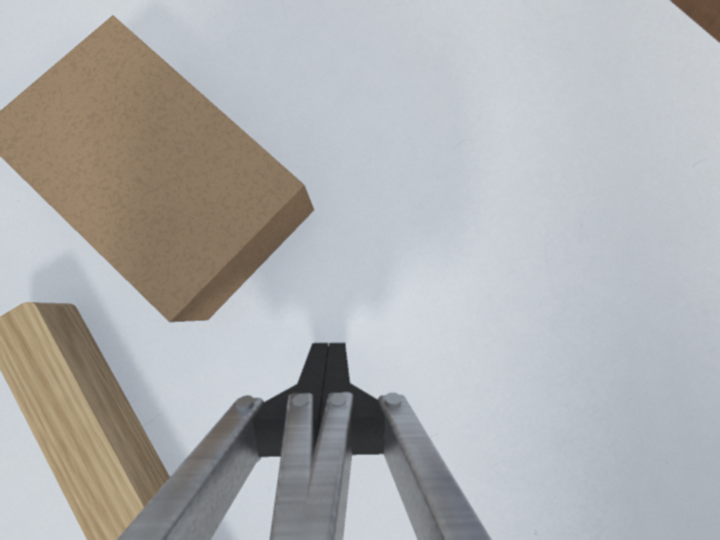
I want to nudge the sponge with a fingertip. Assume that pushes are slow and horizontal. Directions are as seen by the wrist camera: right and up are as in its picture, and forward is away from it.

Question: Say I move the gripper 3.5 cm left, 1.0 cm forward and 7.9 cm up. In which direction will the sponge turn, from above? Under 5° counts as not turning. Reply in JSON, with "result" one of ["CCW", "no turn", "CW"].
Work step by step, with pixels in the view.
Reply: The push goes from (329, 358) to (247, 159).
In the view, it goes mostly up.
The center of mass is at (162, 175). Projected to the push's height, it's at (168, 179).
The push's line passes right of the center of mass.
Pushing up, right of the center of mass, turns it counterclockwise.
Answer: {"result": "CCW"}

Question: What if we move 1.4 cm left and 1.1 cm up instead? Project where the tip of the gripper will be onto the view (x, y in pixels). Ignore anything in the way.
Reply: (291, 329)
